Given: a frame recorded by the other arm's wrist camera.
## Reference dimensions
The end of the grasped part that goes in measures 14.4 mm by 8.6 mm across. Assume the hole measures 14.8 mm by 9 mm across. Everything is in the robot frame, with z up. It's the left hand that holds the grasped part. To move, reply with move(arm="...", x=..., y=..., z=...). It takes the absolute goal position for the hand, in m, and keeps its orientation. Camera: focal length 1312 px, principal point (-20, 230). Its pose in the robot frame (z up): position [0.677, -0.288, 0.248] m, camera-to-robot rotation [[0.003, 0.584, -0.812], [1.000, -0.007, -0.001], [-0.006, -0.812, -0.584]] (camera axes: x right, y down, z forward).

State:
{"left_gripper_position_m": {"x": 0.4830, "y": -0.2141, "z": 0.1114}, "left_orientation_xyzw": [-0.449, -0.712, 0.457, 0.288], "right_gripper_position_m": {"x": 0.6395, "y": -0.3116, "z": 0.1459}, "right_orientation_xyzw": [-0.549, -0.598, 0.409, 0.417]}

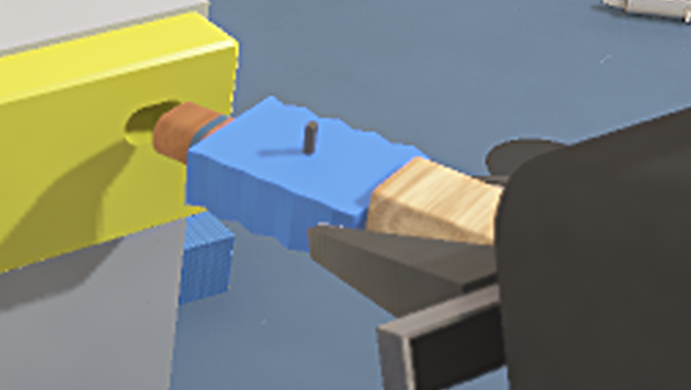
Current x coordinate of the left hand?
0.4830
